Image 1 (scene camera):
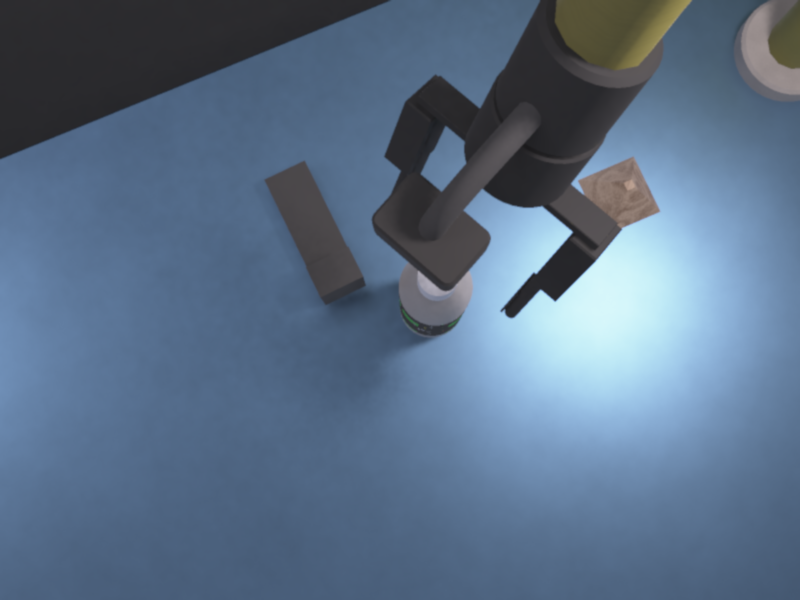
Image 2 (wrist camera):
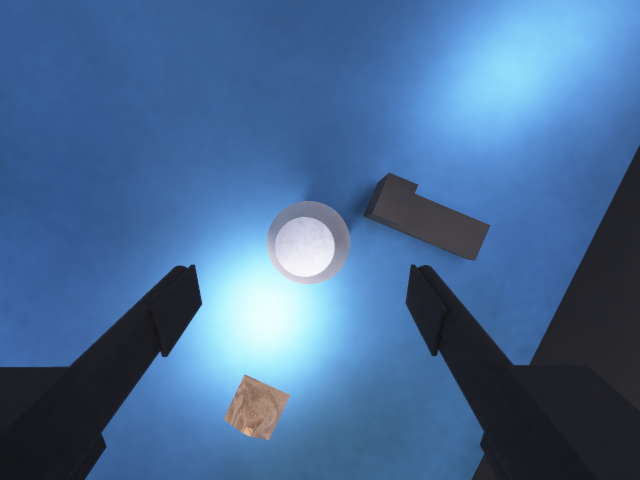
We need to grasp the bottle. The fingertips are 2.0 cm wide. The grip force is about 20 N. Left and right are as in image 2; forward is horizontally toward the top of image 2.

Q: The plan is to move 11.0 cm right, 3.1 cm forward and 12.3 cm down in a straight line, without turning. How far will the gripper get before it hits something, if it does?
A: About 4.9 cm
